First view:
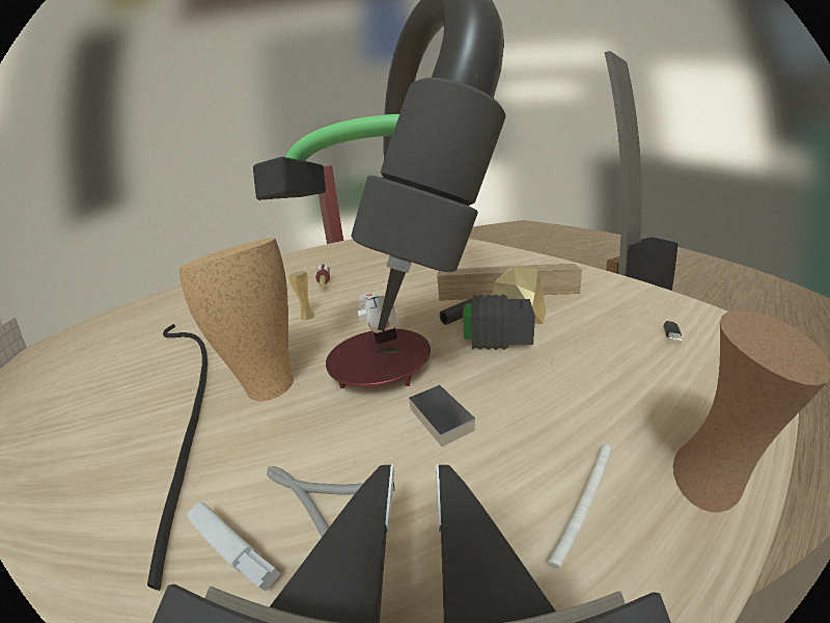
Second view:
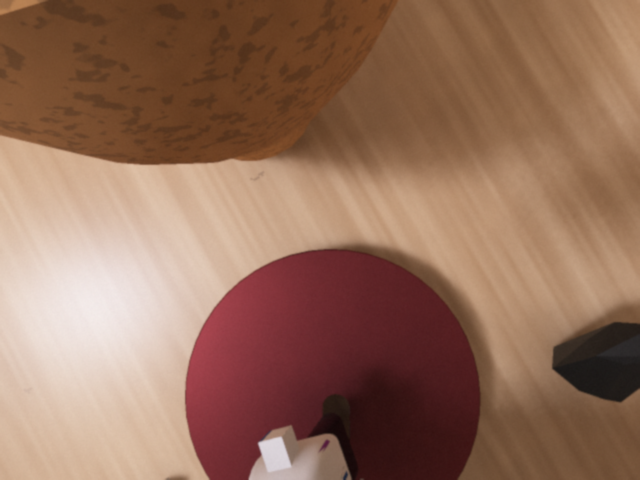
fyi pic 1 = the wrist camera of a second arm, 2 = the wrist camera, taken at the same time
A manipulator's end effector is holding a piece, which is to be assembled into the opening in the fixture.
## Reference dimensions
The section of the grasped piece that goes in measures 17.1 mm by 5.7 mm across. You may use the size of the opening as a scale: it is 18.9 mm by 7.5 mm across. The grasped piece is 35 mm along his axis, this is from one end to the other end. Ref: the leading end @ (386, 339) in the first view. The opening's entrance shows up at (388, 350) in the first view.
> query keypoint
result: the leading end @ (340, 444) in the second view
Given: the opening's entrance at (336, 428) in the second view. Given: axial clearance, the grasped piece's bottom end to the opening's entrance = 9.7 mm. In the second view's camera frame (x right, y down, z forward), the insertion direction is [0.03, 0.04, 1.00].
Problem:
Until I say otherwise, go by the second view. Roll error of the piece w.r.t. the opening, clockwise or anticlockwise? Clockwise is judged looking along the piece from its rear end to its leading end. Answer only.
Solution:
Anticlockwise
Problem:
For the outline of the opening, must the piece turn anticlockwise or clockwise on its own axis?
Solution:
Clockwise
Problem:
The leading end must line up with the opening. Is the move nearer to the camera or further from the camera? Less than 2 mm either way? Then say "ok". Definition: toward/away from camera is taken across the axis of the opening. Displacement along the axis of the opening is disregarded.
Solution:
ok
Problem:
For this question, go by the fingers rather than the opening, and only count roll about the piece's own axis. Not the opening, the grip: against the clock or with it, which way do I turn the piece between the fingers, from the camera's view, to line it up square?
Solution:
with
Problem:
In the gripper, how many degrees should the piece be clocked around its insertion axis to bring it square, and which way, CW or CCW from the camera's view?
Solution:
20° CW
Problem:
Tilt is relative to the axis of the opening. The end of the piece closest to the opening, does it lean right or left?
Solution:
It leans right.
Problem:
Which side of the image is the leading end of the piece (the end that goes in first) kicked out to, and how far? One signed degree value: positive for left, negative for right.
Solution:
-17°
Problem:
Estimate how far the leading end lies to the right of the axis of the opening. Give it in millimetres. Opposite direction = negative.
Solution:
1
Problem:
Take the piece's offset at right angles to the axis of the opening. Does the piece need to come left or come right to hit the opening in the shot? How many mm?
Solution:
Left, 1 mm
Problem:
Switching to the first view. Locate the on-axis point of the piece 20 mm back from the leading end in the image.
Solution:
(382, 319)
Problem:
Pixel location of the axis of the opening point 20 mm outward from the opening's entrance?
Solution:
(384, 327)
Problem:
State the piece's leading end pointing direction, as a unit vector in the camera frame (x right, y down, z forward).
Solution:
[0.09, 0.77, 0.64]
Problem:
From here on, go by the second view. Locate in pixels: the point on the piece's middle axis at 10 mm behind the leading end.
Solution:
(328, 464)
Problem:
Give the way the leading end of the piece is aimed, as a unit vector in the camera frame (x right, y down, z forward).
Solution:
[0.32, -0.01, 0.95]
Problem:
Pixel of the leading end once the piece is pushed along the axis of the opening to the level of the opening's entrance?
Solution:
(339, 429)
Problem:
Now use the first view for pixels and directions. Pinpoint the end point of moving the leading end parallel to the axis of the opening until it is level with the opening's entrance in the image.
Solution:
(388, 350)
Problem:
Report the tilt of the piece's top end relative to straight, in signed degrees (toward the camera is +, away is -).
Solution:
+17°
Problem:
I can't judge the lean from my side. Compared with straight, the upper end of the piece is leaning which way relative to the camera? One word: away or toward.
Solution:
toward
